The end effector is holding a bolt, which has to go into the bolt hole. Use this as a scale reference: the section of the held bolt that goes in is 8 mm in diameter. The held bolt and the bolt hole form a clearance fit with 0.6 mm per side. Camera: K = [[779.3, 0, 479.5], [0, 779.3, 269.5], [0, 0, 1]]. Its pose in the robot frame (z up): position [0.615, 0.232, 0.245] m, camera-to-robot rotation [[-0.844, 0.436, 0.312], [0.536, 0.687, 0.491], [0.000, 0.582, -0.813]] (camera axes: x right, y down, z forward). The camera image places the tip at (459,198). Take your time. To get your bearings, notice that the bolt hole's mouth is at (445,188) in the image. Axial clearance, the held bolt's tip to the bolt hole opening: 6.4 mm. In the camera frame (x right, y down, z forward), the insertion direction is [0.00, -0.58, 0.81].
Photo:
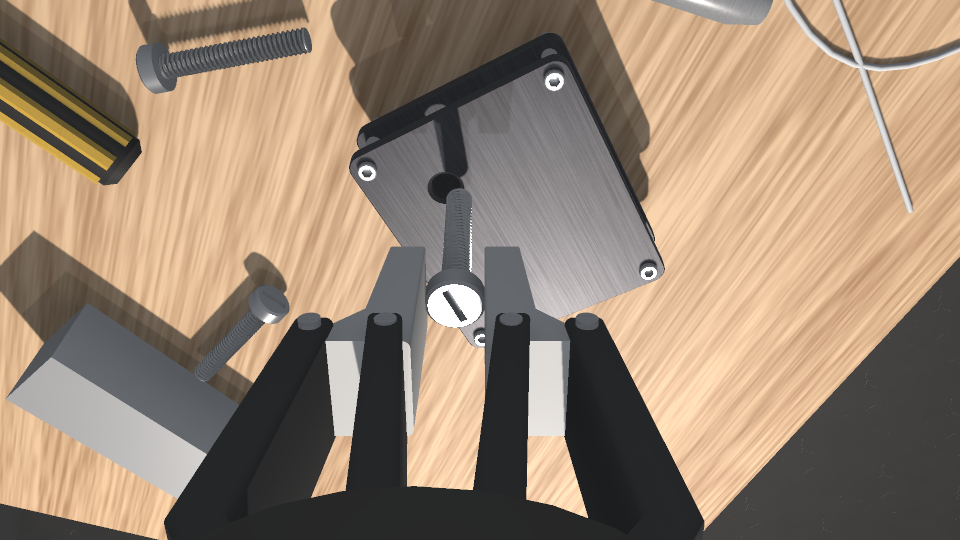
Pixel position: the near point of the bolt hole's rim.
(446,175)
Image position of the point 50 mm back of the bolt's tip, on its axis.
(455,299)
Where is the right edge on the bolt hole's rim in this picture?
(460,189)
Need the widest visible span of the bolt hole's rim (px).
30 px
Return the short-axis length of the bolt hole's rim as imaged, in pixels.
26 px
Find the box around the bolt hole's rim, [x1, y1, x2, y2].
[431, 175, 460, 200]
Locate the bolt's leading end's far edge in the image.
(458,209)
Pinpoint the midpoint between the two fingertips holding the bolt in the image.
(455,287)
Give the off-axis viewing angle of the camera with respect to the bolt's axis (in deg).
30°
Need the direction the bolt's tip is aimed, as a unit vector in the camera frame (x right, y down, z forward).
[0.00, -0.58, 0.81]
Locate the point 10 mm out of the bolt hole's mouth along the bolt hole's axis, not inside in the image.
(444,204)
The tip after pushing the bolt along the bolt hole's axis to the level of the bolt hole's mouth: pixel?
(459,188)
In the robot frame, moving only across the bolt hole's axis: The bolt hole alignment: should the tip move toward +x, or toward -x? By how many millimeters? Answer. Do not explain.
+x, 3.6 mm
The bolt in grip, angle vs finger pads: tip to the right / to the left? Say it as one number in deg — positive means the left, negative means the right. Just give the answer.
0
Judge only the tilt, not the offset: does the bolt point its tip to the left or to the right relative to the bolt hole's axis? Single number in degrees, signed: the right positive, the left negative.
0
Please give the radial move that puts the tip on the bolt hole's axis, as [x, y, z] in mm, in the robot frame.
[3.6, -2.4, 0.0]
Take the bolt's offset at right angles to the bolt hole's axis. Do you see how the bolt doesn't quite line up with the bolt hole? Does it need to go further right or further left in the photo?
It needs to go further left.
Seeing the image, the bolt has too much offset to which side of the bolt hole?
The right
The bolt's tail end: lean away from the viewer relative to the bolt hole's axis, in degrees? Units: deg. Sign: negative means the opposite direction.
0
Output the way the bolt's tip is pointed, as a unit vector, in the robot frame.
[0.00, 0.00, -1.00]
